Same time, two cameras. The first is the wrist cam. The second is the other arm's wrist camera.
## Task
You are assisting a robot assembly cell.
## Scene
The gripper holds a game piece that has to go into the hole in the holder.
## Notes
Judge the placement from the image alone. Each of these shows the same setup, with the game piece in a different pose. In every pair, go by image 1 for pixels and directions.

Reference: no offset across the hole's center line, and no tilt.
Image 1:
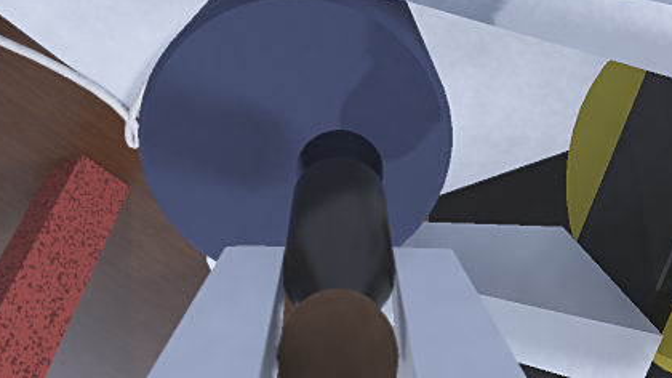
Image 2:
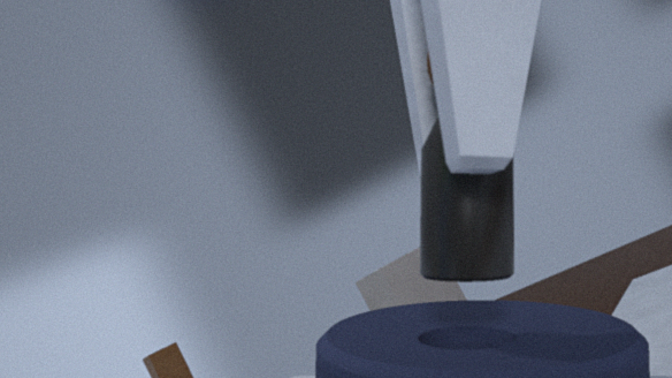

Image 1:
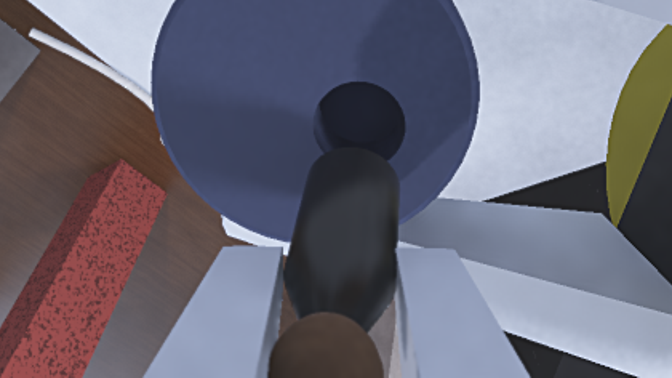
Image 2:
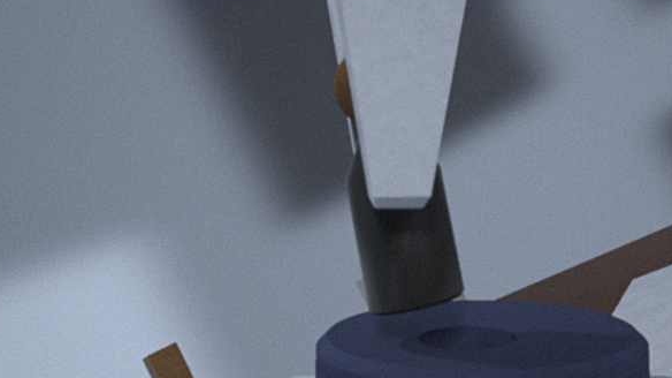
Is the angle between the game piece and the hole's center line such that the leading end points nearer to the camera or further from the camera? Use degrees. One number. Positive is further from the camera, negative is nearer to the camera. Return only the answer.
-11
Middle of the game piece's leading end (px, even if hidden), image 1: [353, 184]

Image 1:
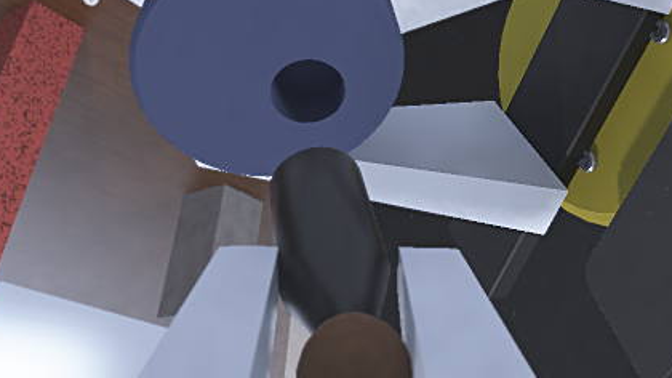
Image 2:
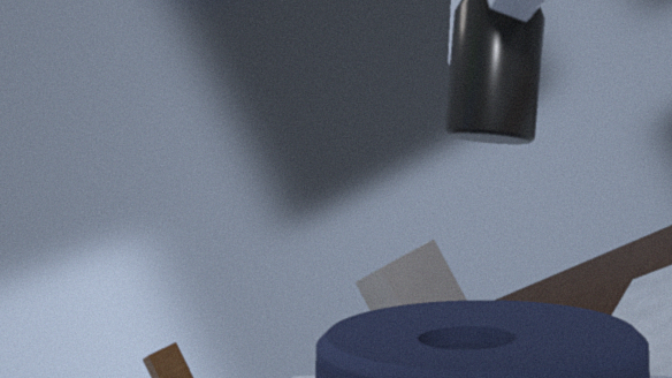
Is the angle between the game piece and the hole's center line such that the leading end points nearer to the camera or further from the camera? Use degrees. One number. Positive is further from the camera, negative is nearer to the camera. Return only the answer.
3
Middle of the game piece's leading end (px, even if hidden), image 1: [315, 184]

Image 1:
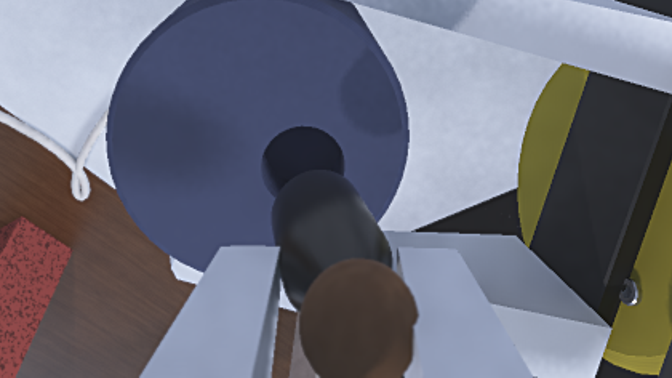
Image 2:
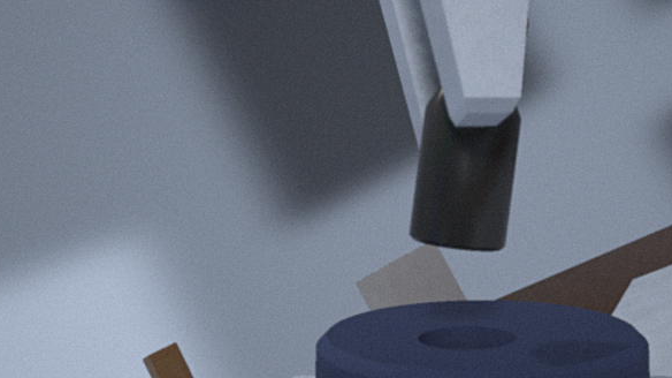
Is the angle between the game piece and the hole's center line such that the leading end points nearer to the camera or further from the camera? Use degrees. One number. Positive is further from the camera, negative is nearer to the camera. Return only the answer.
6
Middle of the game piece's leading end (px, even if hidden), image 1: [317, 214]
